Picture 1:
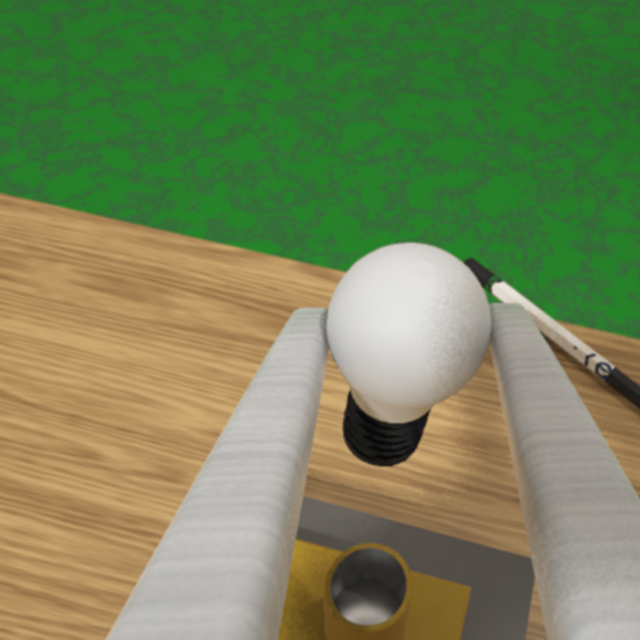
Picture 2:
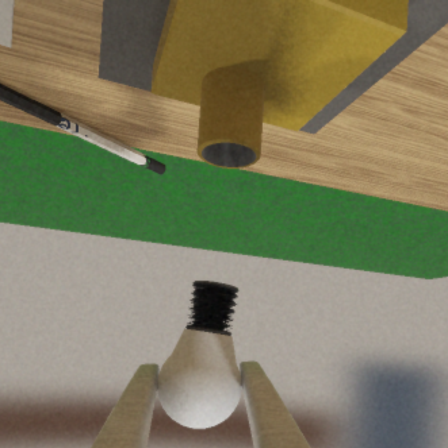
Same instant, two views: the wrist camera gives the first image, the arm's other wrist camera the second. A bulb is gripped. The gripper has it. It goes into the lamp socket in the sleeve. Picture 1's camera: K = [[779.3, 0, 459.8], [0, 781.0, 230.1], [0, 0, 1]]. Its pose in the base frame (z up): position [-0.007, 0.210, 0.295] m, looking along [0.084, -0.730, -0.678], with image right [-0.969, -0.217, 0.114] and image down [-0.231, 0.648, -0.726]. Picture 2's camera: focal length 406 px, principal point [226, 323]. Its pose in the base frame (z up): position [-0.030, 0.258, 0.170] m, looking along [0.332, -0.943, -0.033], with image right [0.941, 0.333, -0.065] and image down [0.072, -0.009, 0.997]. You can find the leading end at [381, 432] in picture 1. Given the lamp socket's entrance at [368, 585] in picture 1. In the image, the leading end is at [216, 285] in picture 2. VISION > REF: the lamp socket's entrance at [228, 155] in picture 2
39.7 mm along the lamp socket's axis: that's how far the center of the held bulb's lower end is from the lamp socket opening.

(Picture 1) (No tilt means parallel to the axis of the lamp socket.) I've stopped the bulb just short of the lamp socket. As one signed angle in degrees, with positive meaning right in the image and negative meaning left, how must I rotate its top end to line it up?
-6°

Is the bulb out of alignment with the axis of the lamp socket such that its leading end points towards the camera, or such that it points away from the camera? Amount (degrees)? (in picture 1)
0°

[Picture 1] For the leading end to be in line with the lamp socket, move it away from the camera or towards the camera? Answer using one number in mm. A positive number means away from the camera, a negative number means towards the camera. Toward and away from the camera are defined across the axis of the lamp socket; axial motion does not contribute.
-15

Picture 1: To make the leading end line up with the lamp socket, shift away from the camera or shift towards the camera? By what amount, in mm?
15 mm towards

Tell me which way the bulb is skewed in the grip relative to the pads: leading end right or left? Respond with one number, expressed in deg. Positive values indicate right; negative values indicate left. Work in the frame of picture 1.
-10
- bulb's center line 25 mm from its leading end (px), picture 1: [400, 360]
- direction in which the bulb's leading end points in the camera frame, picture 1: [-0.21, 0.71, 0.67]
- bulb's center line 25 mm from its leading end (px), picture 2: [204, 355]
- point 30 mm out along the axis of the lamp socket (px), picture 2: [222, 249]
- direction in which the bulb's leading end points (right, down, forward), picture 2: [0.16, -0.99, 0.05]
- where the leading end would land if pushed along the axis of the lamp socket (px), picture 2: [223, 174]
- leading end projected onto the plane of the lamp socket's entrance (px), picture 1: [374, 522]
